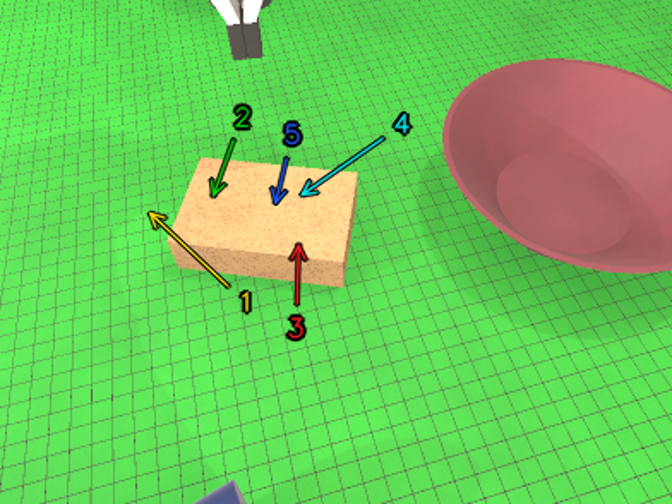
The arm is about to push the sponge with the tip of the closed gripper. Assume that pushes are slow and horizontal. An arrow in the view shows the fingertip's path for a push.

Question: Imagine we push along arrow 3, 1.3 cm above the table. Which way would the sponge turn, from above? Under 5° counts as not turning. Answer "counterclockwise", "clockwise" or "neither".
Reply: counterclockwise
